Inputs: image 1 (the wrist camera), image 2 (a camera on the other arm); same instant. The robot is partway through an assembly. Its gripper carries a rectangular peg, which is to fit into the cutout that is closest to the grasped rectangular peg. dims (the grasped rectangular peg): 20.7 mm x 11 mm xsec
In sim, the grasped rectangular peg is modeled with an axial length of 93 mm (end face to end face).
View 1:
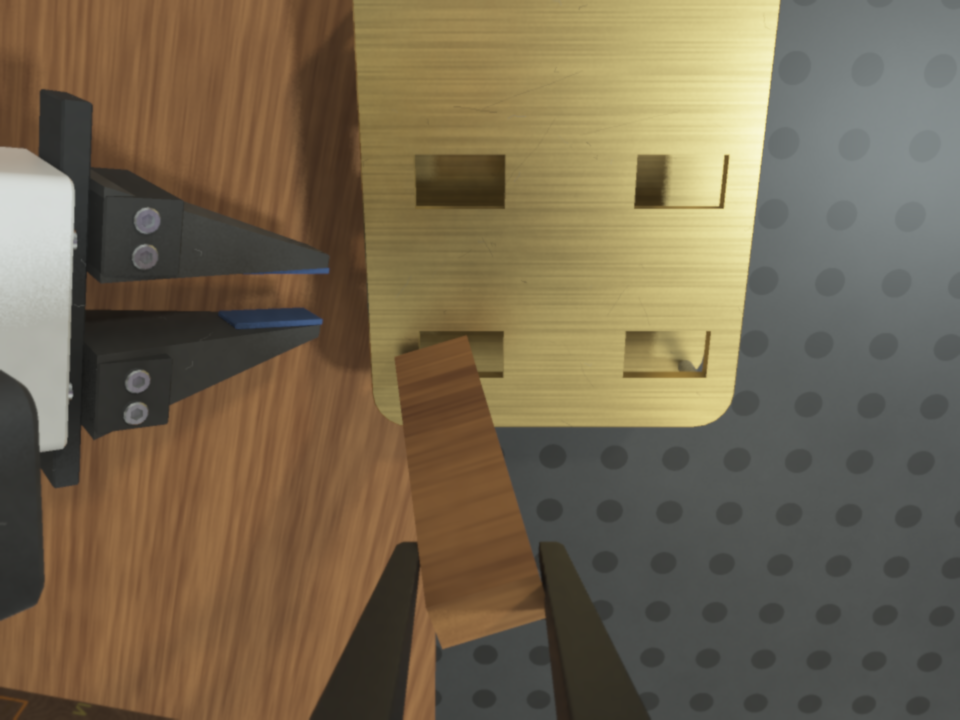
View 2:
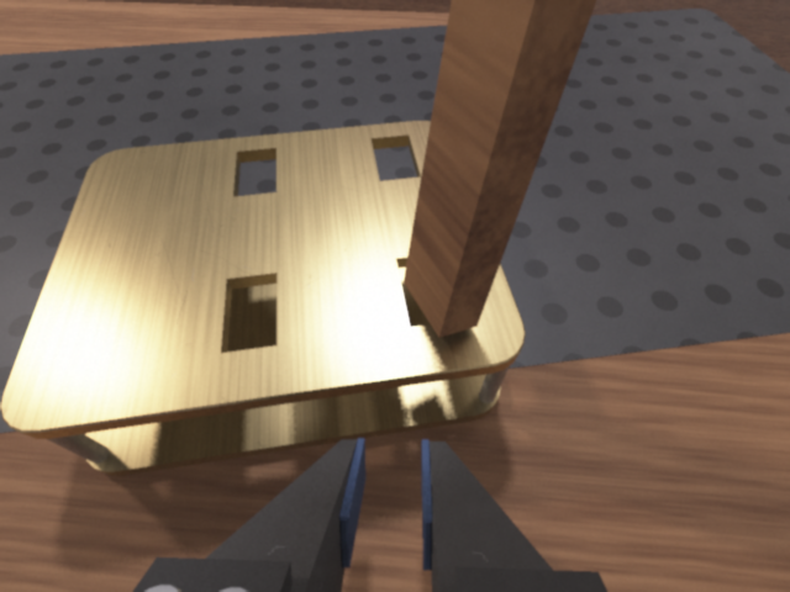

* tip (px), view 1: (435, 362)
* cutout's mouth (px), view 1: (461, 354)
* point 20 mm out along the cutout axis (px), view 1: (459, 381)
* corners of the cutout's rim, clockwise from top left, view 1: (418, 331), (503, 331), (503, 377), (419, 377)
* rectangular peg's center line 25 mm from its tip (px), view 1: (446, 410)
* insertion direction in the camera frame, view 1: [0.00, -0.35, 0.94]
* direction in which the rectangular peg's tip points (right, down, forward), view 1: [-0.15, -0.48, 0.87]
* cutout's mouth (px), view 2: (427, 287)
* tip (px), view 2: (438, 303)
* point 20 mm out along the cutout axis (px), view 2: (432, 237)
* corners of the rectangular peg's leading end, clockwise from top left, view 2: (403, 281), (438, 273), (477, 326), (439, 337)
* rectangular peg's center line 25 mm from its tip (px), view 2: (459, 224)
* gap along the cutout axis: 2.2 mm
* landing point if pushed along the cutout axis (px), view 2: (438, 307)
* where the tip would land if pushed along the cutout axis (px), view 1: (436, 359)
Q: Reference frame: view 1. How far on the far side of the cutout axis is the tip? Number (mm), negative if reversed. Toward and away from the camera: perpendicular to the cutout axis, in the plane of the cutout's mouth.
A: 2.3
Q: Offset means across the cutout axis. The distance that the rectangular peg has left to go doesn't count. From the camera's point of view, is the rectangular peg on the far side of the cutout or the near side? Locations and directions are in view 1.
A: The far side
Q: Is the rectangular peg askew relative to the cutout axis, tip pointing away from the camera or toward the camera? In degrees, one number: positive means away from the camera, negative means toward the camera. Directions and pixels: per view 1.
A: -7
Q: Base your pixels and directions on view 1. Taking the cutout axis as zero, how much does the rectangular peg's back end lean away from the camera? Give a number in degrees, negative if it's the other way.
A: 7
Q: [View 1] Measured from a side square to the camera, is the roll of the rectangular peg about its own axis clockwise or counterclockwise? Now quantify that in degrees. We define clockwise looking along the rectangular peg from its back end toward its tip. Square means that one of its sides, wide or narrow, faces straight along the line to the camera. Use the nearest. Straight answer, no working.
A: 5° counterclockwise
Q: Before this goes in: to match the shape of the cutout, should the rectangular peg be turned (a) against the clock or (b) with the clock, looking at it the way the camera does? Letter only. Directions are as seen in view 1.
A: b
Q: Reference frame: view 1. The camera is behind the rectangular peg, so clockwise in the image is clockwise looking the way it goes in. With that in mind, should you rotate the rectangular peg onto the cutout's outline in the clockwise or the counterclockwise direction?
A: Rotate it in the clockwise direction.
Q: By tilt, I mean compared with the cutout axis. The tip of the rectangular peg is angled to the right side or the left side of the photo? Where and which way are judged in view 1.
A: It is angled to the left side.
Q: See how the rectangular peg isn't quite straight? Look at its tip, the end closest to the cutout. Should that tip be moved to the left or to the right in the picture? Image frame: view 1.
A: Right
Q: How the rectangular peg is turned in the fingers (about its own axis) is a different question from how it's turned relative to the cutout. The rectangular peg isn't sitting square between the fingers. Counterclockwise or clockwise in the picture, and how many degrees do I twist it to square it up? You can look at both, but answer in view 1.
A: Clockwise, 14°
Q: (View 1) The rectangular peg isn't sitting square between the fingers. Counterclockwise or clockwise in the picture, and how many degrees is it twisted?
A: Counterclockwise, 14°
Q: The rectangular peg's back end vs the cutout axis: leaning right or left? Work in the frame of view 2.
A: right
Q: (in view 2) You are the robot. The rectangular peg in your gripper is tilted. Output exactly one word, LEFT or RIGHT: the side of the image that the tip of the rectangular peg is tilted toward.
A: LEFT
